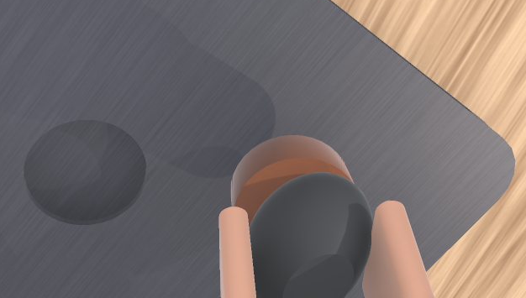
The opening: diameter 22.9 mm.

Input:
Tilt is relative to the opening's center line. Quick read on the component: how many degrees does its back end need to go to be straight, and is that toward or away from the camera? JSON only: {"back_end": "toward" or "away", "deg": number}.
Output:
{"back_end": "away", "deg": 7}

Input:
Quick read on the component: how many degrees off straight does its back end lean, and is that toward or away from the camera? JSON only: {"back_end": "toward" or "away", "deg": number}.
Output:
{"back_end": "toward", "deg": 7}

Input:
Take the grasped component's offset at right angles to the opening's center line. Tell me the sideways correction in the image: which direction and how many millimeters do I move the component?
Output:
Left, 35.5 mm

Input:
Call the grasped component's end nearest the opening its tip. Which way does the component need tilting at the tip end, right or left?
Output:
Left

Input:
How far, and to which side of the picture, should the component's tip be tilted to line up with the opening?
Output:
7° to the left

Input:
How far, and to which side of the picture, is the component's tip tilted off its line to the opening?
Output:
7° to the right
